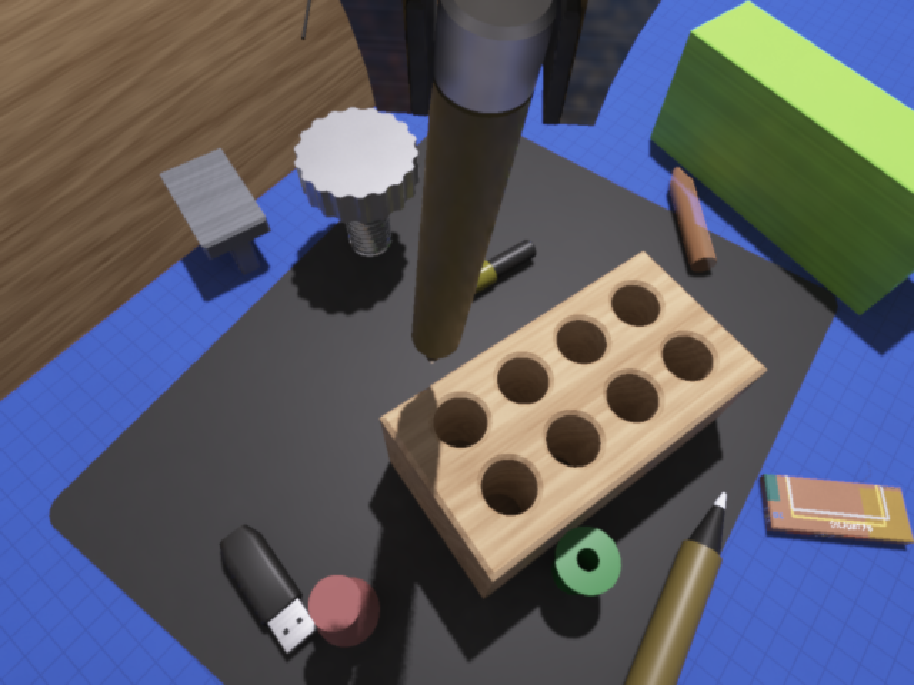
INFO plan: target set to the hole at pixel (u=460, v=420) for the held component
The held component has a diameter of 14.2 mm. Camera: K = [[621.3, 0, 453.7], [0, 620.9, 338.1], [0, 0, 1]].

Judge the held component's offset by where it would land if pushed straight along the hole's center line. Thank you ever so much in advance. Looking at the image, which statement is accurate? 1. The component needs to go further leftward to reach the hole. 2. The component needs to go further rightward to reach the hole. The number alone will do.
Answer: 2

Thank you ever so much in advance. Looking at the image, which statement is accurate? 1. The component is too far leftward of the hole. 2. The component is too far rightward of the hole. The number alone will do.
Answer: 1

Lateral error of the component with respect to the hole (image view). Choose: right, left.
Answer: Left

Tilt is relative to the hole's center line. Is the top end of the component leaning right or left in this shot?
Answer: Right.

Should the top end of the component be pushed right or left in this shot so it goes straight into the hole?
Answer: Left.

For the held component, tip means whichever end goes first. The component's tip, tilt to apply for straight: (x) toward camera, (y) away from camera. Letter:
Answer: x

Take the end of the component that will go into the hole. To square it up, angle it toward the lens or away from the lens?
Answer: Toward the lens

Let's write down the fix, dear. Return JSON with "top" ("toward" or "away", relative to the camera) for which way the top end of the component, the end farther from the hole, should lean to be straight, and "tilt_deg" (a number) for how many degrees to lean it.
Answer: {"top": "away", "tilt_deg": 8}

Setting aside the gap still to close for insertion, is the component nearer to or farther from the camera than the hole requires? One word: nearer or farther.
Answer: farther

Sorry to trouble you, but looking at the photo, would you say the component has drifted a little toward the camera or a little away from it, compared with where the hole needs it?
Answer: away

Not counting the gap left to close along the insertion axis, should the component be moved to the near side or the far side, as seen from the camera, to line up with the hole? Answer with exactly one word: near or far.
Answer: near
